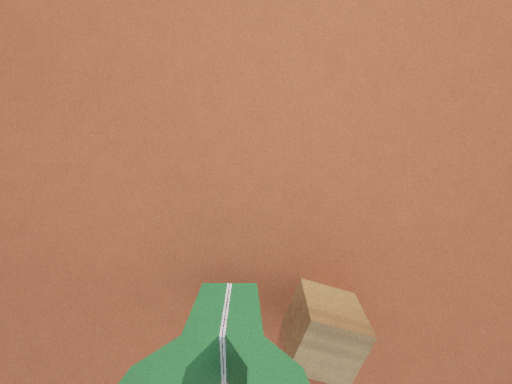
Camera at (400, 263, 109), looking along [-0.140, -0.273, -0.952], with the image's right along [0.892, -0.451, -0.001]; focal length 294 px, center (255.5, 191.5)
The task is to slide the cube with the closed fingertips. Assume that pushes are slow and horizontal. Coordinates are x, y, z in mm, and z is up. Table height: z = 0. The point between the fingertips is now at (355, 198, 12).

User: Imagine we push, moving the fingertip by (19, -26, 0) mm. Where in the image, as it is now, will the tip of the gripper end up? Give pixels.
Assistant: (299, 333)

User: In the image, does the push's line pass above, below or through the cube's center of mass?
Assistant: Below it

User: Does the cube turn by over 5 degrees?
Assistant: Yes

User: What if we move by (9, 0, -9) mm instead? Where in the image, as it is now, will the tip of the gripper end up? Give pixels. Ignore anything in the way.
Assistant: (250, 281)

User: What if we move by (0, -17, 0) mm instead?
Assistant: (250, 335)
